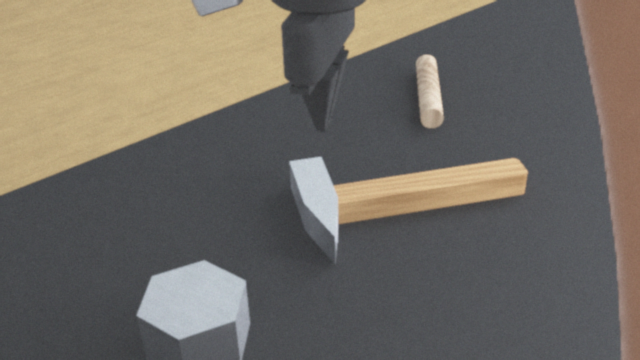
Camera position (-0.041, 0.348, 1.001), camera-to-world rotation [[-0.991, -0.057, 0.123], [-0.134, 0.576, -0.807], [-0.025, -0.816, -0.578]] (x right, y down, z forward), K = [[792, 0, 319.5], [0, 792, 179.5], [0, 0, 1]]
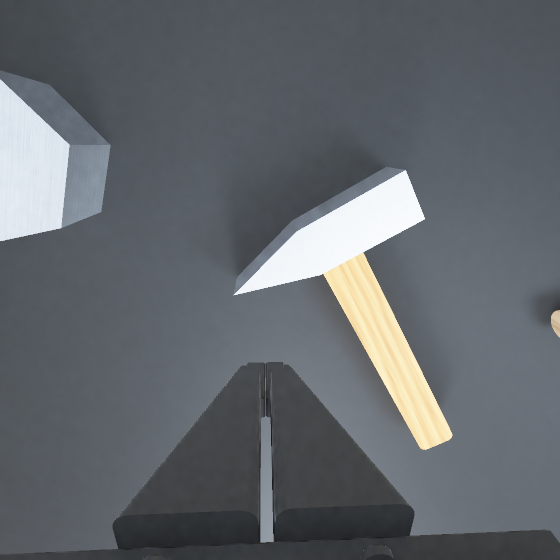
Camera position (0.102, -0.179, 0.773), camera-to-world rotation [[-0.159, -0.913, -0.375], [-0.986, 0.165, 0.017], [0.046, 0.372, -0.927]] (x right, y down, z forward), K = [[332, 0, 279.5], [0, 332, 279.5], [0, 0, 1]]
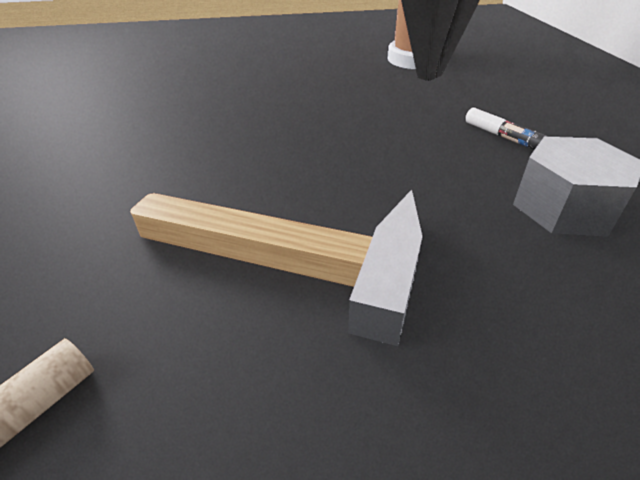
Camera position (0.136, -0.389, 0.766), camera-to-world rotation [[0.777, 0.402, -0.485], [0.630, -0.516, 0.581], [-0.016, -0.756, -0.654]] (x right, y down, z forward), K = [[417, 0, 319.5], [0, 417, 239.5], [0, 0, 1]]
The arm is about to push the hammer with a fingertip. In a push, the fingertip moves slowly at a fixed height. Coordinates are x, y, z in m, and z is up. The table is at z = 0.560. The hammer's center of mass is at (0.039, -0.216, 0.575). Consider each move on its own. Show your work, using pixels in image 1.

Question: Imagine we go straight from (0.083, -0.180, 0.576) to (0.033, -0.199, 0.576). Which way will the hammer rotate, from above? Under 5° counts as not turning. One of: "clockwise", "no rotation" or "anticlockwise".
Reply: Center of mass: (327, 200)
Path: (272, 220) to (331, 211)
Looking along the push, its line passes 0.018 m right of the center of mass.
Pushing on the right turns it counterclockwise.
Answer: anticlockwise

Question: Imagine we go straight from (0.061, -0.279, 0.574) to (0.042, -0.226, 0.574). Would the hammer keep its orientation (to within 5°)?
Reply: Center of mass: (327, 200)
Path: (312, 160) to (325, 194)
Looking along the push, its line passes 0.001 m left of the center of mass.
That leaves almost no lever to turn it.
Answer: Yes
